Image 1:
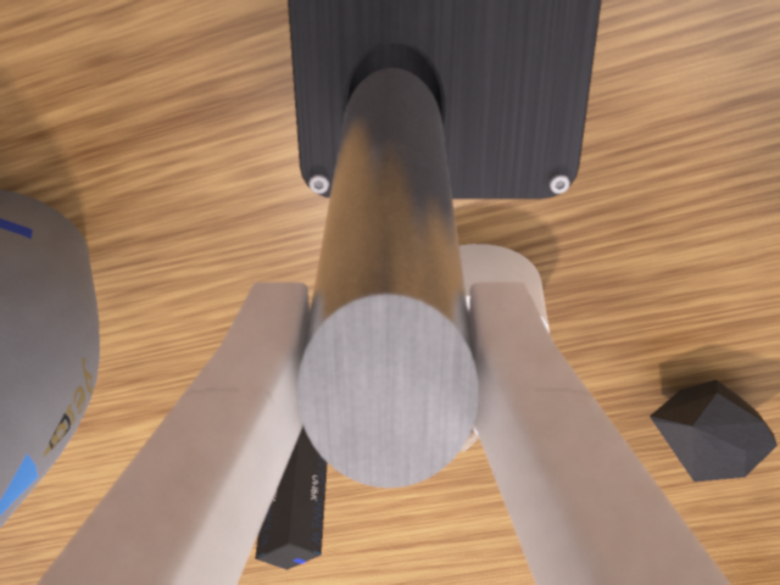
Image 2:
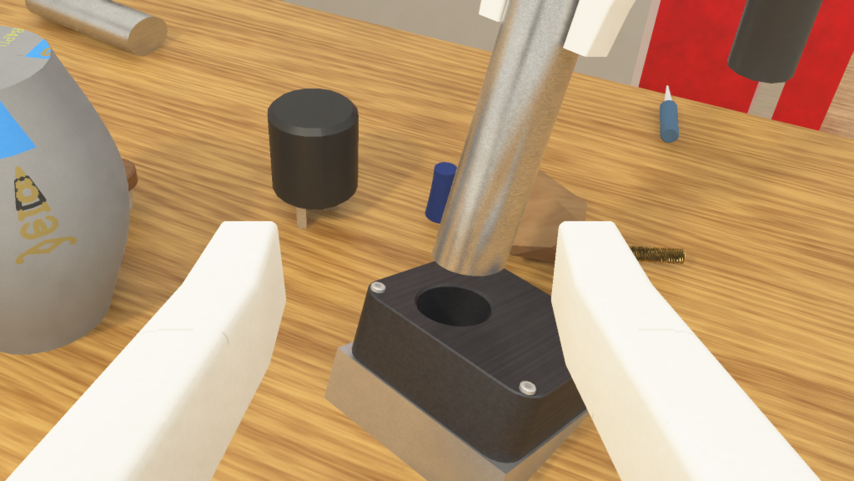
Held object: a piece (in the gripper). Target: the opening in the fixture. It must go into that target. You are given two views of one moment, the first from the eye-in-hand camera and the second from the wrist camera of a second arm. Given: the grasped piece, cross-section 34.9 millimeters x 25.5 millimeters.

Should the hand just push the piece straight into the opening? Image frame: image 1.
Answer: Yes. It's lined up and straight, so slide it straight in.
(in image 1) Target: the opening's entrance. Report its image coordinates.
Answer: [394, 110]
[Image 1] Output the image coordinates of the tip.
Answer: [392, 136]
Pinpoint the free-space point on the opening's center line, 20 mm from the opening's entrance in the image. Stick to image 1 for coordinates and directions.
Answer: [394, 135]
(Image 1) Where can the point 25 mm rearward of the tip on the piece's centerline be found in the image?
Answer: [391, 175]
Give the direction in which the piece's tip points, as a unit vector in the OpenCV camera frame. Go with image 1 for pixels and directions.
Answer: [0.00, -0.53, 0.84]
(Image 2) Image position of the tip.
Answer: [469, 257]
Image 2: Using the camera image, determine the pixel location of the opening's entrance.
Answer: [455, 303]
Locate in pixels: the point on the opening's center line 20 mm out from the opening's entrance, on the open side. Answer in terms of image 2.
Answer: [469, 259]
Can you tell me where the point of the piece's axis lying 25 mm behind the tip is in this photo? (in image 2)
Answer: [488, 197]
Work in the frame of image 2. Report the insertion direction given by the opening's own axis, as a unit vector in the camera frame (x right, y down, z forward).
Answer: [-0.26, 0.87, 0.41]
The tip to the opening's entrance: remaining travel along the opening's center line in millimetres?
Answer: 20.6 mm
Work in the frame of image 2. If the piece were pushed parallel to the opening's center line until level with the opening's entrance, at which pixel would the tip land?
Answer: [454, 303]
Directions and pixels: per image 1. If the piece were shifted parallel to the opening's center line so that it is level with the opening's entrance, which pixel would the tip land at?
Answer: [392, 110]
